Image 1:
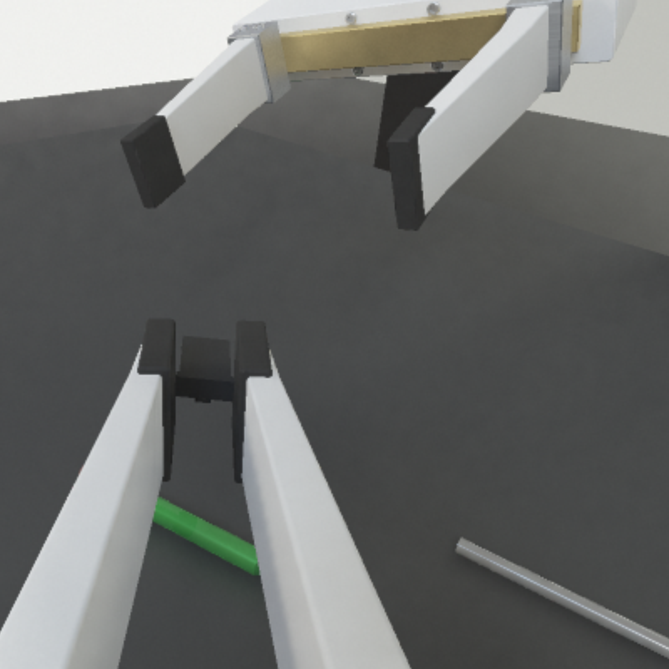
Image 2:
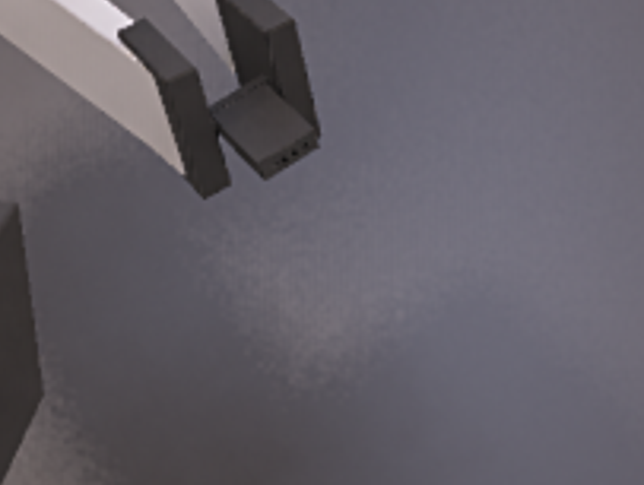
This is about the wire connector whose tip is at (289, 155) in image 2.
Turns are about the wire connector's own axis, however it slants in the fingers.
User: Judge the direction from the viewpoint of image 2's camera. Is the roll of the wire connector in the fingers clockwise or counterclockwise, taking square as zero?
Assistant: Counterclockwise

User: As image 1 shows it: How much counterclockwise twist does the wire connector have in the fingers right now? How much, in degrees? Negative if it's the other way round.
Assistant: -5

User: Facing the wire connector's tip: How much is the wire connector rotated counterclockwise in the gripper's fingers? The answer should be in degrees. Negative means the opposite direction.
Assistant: 5

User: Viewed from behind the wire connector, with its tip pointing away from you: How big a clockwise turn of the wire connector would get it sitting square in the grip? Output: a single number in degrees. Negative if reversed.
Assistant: -5

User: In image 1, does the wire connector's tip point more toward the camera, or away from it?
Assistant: Away
